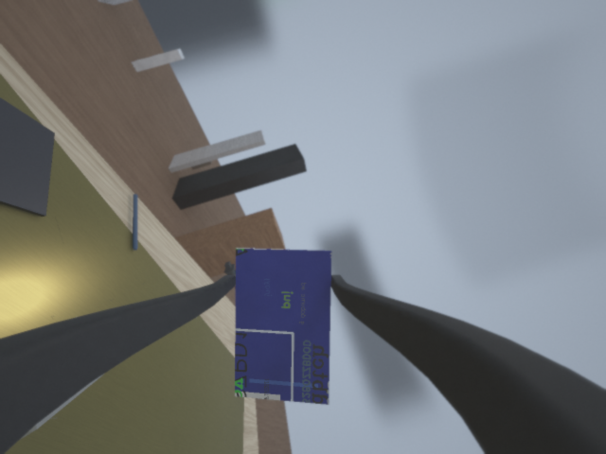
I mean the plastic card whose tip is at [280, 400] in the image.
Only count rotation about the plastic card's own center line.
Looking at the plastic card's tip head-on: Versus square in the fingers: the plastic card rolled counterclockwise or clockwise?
counterclockwise

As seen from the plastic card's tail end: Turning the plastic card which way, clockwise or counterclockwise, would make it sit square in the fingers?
counterclockwise

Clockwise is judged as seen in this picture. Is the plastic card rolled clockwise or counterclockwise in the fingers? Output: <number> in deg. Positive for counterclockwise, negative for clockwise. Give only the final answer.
-6
